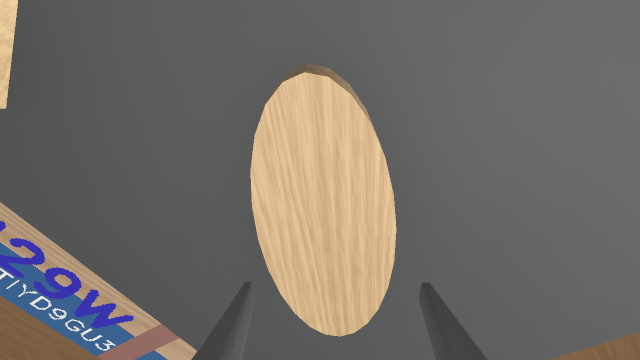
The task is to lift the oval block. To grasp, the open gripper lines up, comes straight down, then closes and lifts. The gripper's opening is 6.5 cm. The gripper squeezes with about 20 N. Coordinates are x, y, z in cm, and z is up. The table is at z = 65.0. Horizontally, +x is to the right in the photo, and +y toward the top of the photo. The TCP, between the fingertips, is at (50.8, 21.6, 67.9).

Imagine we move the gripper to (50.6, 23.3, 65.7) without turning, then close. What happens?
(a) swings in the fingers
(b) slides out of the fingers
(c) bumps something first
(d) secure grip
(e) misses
d

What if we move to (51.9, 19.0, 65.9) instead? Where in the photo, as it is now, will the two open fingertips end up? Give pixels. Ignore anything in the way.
(290, 296) and (425, 297)
